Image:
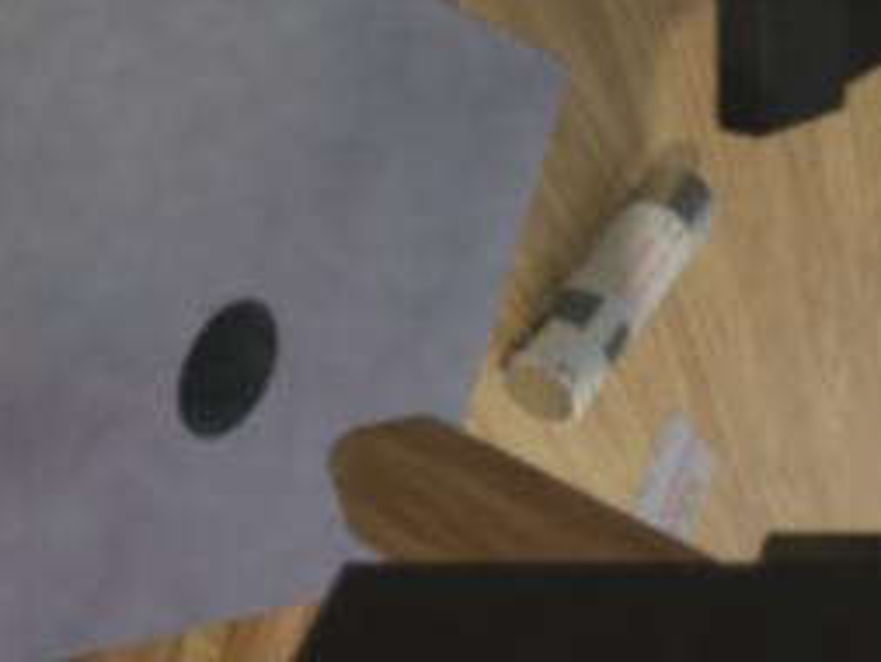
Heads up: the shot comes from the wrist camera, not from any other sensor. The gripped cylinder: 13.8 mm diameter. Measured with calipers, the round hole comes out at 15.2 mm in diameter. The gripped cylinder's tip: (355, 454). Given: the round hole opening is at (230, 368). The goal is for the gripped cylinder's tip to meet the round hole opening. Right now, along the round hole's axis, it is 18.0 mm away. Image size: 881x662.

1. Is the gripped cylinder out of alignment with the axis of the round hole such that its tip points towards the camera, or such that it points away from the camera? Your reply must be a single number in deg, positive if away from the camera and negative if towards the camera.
21

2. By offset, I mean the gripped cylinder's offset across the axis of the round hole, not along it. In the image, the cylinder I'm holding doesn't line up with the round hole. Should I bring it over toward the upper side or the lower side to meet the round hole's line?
upper

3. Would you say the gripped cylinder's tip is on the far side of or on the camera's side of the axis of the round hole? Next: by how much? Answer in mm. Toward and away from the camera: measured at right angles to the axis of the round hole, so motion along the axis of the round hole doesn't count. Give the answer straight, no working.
1.8 mm to the camera's side

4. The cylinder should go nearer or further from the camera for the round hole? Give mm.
Further, 1.8 mm.

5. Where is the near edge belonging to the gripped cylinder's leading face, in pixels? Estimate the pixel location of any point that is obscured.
(332, 445)

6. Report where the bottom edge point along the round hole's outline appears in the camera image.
(199, 438)

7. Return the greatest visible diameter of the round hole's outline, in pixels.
150

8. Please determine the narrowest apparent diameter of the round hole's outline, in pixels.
87

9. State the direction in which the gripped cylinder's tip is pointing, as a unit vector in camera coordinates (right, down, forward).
[-0.77, -0.25, 0.59]

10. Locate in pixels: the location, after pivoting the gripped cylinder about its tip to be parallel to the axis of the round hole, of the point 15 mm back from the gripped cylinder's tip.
(487, 502)

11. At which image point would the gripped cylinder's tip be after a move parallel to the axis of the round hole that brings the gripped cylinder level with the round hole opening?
(204, 400)
